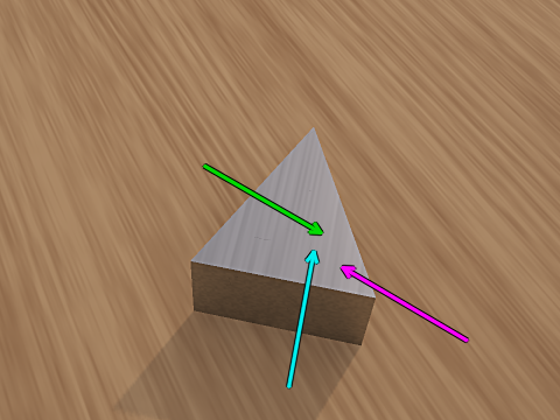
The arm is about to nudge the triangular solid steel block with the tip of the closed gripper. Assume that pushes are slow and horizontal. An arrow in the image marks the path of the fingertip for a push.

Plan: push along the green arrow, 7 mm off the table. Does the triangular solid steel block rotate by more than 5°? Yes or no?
Yes
